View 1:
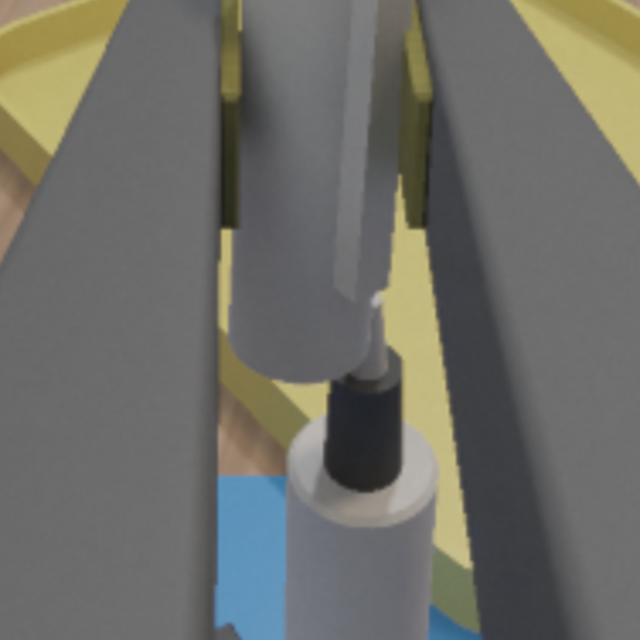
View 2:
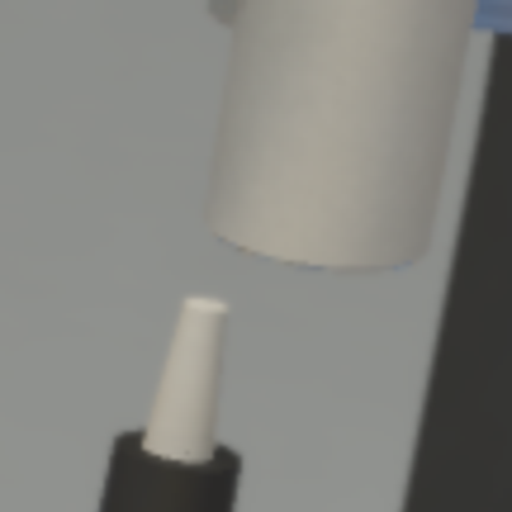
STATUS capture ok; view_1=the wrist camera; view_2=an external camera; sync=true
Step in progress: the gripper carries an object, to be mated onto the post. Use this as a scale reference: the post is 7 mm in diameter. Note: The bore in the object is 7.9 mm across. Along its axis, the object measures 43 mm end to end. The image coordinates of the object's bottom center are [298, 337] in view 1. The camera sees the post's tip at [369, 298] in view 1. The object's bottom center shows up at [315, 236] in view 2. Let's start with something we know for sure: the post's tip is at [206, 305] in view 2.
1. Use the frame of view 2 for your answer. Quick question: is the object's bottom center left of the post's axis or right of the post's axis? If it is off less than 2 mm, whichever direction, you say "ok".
right

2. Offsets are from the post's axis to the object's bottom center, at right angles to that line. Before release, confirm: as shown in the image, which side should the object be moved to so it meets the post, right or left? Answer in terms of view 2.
Left
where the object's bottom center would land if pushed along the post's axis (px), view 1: [298, 359]
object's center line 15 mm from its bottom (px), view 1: [308, 174]
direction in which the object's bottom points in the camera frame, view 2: [-0.09, 0.86, 0.50]

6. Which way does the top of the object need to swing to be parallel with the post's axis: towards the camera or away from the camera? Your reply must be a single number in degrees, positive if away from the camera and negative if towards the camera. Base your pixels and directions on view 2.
4

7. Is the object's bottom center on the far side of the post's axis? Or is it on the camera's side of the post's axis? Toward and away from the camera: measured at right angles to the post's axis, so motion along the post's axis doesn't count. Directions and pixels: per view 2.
far side

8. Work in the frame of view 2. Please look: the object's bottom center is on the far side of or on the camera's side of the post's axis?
far side
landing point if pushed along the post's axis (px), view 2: [306, 280]

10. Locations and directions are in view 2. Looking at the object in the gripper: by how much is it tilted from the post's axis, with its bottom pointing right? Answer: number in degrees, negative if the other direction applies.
1
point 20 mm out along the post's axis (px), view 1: [378, 95]
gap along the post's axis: 2.2 mm

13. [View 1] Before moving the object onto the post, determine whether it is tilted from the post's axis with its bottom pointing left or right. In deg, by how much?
2° left

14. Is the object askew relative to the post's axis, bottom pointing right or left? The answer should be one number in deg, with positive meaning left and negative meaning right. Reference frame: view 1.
2
